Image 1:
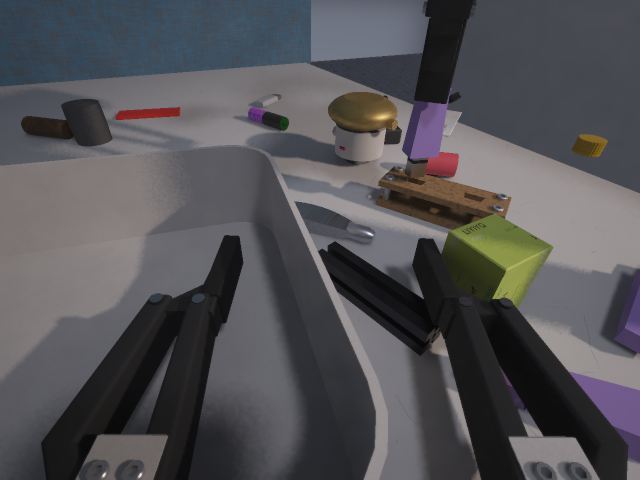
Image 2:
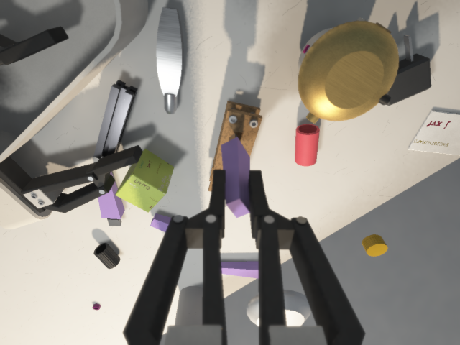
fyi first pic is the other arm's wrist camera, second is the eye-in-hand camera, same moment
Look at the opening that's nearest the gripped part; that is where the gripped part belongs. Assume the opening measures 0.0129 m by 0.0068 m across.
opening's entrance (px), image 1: (415, 181)
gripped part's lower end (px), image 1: (415, 175)
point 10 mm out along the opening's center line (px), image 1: (418, 167)
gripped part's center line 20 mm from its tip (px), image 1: (421, 146)
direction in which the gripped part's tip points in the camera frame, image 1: [-0.02, 0.79, 0.61]
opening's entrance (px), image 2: (237, 138)
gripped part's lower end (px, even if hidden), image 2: (235, 140)
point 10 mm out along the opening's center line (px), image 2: (237, 145)
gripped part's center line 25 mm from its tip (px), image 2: (235, 158)
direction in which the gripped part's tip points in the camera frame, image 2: [0.00, -0.59, 0.81]
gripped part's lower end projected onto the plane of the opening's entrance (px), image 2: (235, 137)
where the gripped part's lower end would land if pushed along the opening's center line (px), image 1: (413, 182)
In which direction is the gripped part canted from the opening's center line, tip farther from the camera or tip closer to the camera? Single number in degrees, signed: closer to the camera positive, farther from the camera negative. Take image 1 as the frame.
0
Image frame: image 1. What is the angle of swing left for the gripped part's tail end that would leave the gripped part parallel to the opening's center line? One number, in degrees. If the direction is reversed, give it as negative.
0
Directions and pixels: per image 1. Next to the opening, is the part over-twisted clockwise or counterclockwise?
counterclockwise
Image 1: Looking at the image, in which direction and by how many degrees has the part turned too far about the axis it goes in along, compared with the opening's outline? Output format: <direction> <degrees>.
counterclockwise 43
